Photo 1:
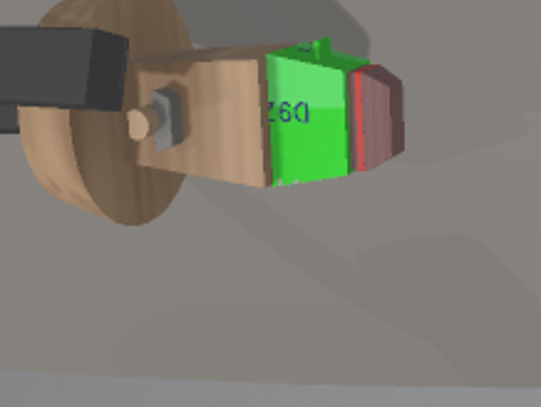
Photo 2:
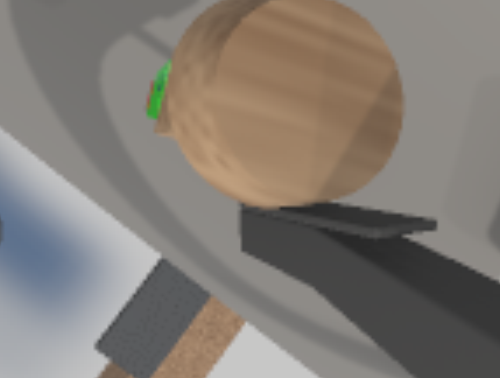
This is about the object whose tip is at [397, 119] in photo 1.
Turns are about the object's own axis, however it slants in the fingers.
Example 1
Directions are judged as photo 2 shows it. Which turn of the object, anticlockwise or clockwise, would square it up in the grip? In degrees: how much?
17.8 degrees anticlockwise
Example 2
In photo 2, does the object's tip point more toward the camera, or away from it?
Away
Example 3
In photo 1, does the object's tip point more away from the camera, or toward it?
Toward
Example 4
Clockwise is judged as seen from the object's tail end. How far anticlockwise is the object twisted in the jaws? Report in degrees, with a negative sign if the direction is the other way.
-17.8
